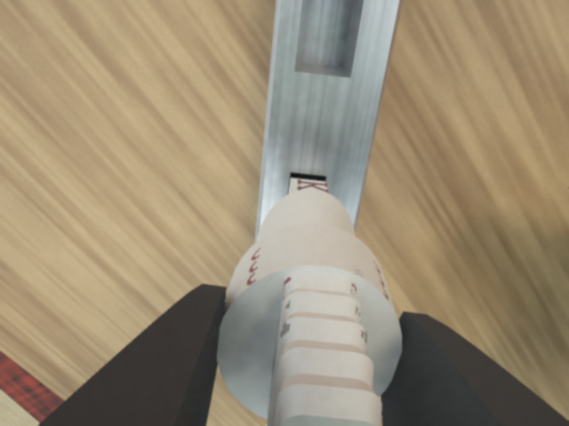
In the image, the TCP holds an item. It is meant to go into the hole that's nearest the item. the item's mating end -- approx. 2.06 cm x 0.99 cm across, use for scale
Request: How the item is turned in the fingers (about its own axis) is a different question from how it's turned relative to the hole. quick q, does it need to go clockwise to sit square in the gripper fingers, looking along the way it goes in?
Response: yes
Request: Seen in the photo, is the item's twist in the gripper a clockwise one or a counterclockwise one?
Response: It's a counterclockwise twist.
